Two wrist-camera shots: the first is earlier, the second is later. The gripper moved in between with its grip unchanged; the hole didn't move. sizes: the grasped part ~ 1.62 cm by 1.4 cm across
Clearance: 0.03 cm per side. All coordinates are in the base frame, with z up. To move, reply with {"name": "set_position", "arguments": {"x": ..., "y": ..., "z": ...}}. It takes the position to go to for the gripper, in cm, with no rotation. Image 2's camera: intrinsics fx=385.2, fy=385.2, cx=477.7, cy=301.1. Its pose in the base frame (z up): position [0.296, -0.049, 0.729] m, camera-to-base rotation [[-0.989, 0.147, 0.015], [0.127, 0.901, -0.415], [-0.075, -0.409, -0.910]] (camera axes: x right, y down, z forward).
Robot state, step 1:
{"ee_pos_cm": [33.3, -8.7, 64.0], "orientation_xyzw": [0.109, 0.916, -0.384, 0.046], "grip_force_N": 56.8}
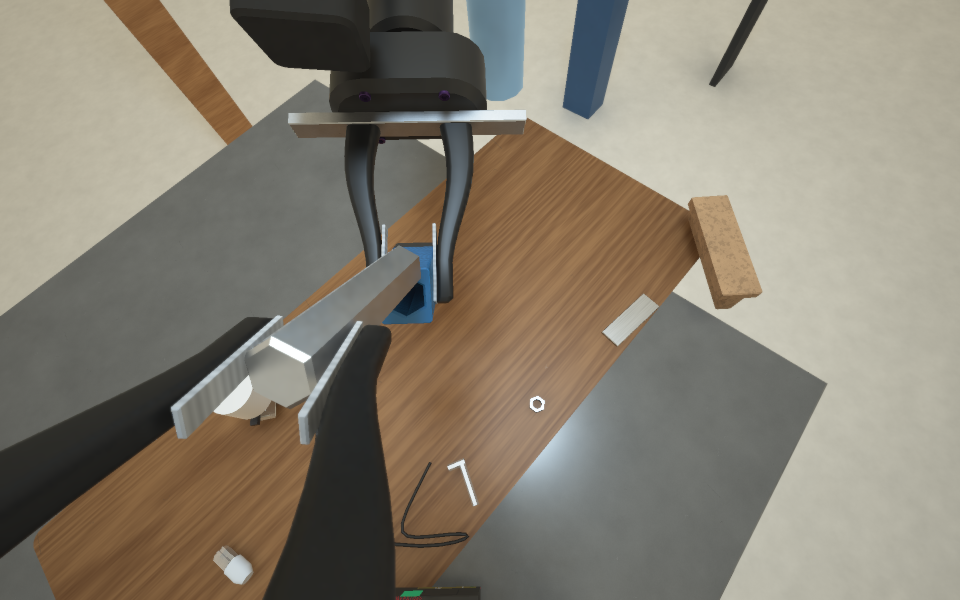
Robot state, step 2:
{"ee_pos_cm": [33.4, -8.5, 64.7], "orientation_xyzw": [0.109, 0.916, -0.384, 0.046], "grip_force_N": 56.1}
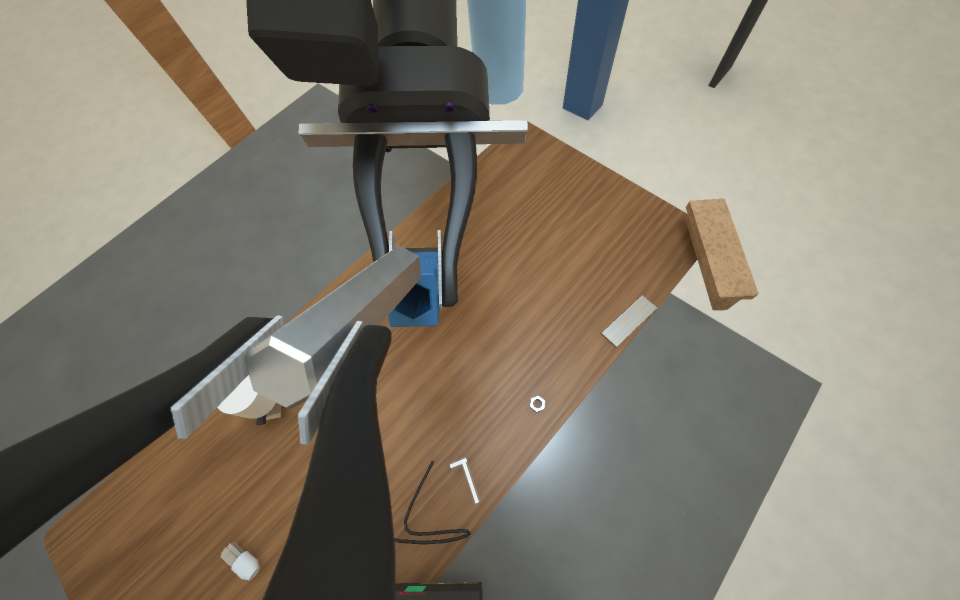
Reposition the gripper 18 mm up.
{"name": "set_position", "arguments": {"x": 33.4, "y": -8.5, "z": 66.5}}
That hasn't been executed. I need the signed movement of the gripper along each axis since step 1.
[0.1, 0.2, 0.7]
